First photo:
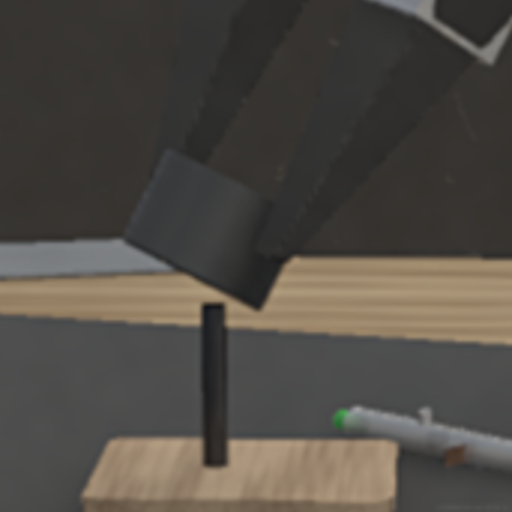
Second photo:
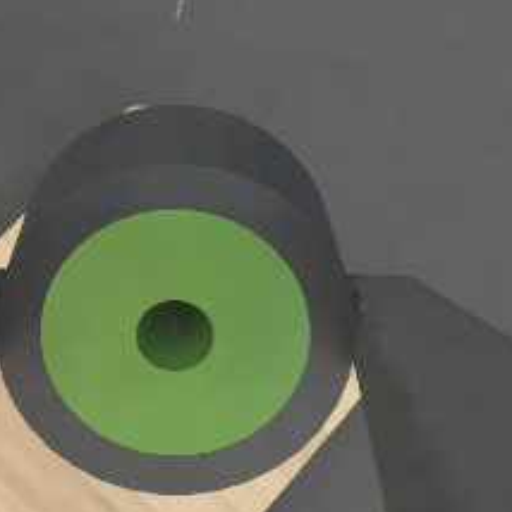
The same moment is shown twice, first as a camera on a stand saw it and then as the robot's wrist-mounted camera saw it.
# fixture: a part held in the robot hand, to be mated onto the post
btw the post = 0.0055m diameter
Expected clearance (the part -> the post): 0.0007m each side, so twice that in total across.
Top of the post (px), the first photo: (213, 304)
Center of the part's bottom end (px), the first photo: (190, 277)
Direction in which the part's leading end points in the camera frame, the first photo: [-0.46, 0.88, 0.09]
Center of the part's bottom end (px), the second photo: (176, 251)
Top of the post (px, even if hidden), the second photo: (214, 351)
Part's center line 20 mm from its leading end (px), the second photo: (174, 332)
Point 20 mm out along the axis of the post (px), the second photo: (255, 340)
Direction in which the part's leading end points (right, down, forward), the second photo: [0.02, -0.28, 0.96]
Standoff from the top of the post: 7.7 mm
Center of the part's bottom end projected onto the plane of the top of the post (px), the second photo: (164, 260)
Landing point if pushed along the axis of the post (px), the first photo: (191, 314)
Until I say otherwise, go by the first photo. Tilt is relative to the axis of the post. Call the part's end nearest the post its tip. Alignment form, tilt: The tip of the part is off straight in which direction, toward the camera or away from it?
The tip is off straight by 11° toward the camera.
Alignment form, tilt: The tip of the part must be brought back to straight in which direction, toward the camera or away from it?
The tip must be brought back 11° away from the camera.
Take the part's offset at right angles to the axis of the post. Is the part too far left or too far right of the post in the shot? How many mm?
Left, 4.6 mm
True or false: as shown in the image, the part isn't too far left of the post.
False
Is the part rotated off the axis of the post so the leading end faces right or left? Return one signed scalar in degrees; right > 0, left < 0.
-28
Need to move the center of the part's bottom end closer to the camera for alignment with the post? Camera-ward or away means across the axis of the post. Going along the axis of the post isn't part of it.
No
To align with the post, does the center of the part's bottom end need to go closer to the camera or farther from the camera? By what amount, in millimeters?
Farther, 10.3 mm
